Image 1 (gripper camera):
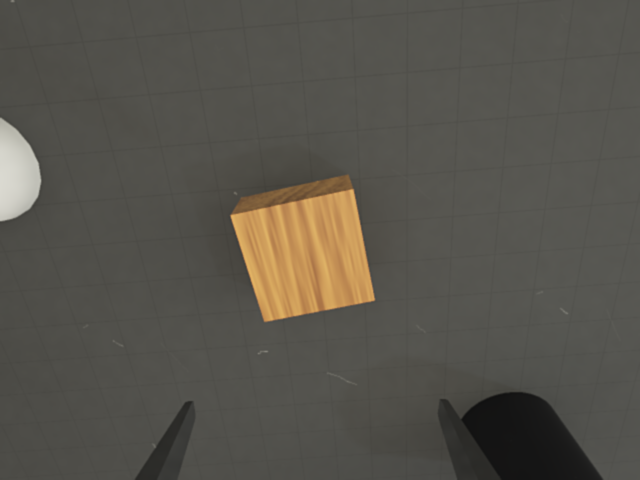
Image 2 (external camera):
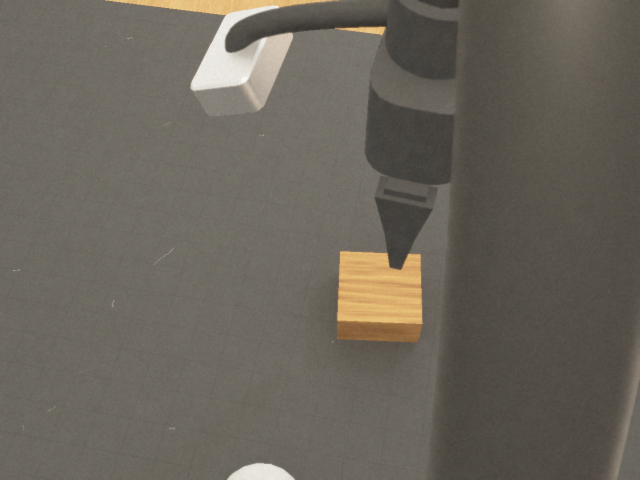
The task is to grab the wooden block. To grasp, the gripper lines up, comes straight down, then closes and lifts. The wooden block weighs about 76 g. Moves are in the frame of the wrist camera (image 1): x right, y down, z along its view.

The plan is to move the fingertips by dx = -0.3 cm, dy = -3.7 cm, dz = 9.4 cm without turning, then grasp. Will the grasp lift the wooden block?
Yes
